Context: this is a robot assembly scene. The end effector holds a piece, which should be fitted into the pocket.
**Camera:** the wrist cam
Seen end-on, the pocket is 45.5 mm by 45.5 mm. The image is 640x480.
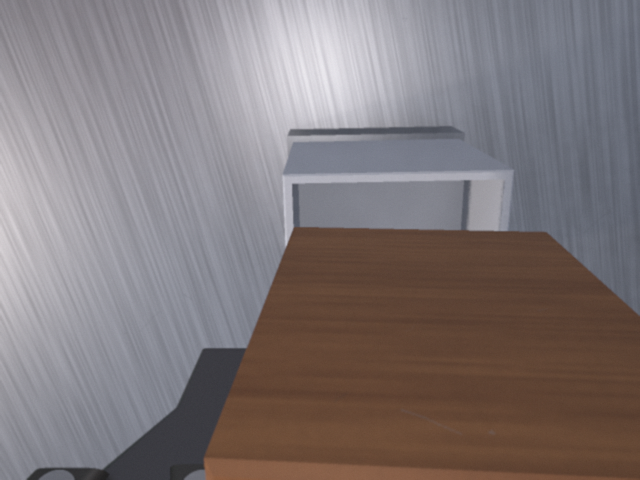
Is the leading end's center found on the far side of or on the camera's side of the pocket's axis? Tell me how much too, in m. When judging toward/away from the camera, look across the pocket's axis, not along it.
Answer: 0.001 m to the far side
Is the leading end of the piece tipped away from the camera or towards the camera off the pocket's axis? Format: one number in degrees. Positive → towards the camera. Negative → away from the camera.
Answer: -1
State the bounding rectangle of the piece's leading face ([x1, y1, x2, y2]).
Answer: [299, 230, 539, 435]
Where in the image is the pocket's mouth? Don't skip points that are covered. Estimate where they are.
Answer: (395, 279)
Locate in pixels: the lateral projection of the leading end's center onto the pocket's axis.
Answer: (413, 330)
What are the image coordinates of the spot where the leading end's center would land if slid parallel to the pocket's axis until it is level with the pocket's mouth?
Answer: (393, 286)
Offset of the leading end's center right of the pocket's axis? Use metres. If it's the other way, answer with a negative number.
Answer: -0.001
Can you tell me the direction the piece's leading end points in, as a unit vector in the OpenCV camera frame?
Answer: [0.07, -0.32, 0.95]
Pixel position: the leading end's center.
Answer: (411, 338)
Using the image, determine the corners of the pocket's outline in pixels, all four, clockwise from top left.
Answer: (291, 183), (505, 179), (487, 365), (298, 368)
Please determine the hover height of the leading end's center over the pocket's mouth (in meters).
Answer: 0.024
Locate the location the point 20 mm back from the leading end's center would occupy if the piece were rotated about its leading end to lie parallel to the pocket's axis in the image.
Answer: (432, 403)
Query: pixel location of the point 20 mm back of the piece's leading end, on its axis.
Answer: (423, 403)
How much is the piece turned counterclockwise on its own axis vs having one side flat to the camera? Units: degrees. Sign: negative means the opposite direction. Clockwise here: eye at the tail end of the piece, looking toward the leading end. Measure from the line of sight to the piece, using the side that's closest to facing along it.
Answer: -13
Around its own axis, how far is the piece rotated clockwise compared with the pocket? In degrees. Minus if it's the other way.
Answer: 1
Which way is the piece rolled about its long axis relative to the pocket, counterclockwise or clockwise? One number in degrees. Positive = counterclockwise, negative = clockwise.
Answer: -1
